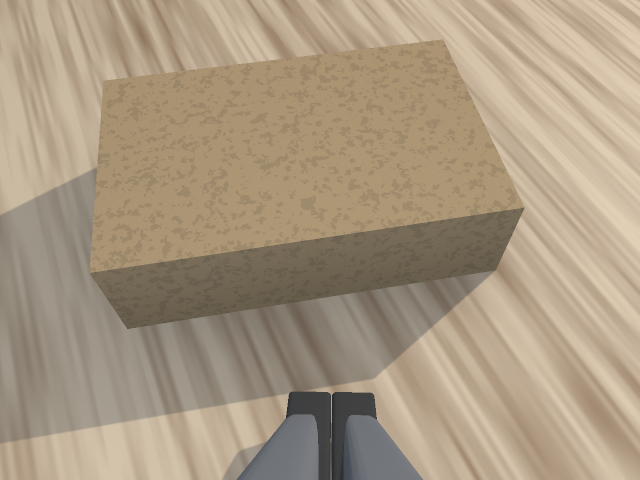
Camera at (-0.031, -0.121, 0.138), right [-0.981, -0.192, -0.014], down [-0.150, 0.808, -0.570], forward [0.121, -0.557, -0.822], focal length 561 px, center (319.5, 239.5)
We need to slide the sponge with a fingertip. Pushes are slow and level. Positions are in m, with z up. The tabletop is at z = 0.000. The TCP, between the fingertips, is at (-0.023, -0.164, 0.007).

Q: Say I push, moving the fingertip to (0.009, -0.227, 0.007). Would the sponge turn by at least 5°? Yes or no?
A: Yes

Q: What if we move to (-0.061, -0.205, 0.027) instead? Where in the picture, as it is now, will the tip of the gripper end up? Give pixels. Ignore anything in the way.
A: (519, 240)

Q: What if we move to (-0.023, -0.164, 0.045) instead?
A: (332, 334)
